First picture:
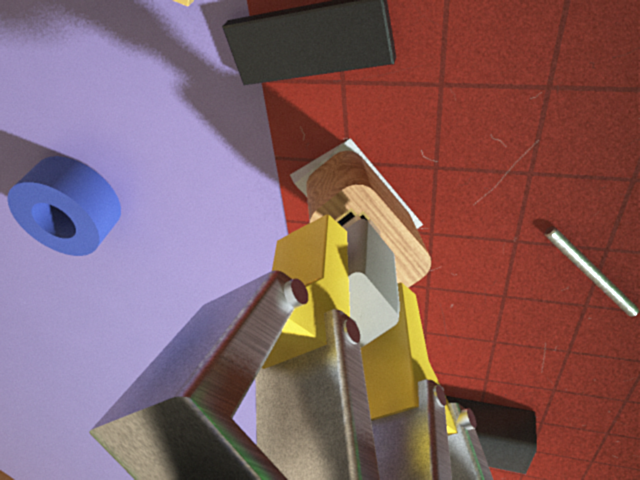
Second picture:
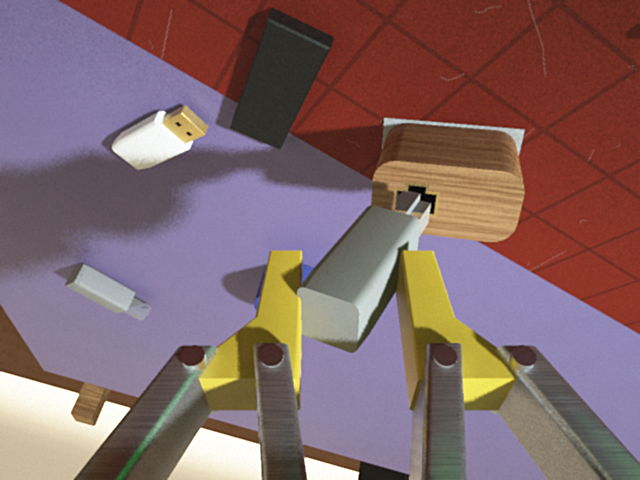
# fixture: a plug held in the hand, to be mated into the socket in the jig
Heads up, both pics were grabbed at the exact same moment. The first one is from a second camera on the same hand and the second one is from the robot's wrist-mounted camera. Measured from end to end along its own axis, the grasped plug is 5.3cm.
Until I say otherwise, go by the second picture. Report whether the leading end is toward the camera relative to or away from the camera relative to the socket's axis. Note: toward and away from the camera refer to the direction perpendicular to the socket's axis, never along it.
Toward
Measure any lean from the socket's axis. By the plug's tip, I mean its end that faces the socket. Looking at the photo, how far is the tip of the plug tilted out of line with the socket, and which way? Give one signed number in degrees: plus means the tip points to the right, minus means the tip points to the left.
14.2°
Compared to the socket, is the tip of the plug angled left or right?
Right.
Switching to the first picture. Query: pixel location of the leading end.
(361, 235)
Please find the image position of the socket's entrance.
(353, 229)
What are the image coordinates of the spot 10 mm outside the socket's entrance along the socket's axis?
(357, 245)
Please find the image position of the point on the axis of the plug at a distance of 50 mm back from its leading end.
(355, 306)
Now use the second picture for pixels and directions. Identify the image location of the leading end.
(410, 208)
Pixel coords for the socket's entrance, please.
(415, 202)
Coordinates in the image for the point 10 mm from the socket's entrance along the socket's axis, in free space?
(412, 219)
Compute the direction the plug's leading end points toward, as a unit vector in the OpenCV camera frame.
[0.46, -0.50, 0.74]
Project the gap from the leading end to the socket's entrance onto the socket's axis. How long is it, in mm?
8 mm
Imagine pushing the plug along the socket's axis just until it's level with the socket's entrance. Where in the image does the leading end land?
(412, 194)
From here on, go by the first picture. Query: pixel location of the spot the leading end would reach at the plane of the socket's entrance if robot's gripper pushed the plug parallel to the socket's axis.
(357, 223)
